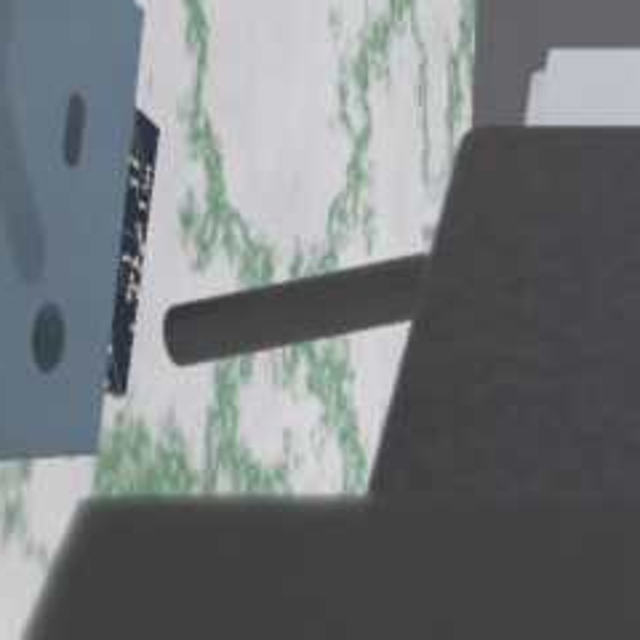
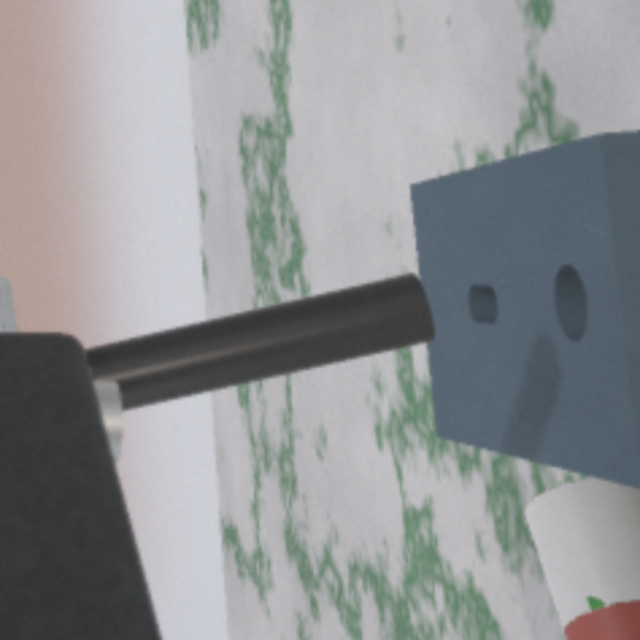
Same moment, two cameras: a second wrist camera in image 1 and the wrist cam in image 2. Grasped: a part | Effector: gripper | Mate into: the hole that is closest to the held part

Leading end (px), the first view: x=179, y=335
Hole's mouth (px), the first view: x=48, y=337
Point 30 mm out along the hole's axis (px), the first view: x=380, y=316
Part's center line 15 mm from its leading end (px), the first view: x=336, y=303
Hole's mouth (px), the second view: x=570, y=303
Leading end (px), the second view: x=422, y=306
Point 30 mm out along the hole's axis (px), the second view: x=189, y=332
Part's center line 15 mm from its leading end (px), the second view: x=234, y=350
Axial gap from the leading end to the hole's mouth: 12 mm
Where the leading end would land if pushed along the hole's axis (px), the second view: x=572, y=295
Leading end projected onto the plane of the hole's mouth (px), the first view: x=51, y=343
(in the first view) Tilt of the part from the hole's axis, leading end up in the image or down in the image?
Down
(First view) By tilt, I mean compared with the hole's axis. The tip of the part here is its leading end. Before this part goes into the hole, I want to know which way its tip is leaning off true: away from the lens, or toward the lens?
Away from the lens
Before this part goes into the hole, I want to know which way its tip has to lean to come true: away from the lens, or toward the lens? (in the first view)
Toward the lens
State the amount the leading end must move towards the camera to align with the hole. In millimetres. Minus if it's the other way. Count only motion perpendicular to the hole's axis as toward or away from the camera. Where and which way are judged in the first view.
0
